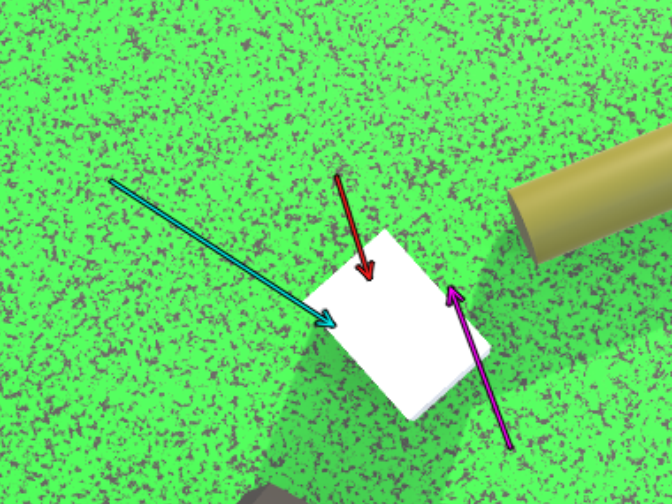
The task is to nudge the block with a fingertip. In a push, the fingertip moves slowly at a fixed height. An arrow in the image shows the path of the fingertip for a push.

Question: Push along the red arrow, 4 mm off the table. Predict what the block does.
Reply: It slides along with almost no turn.
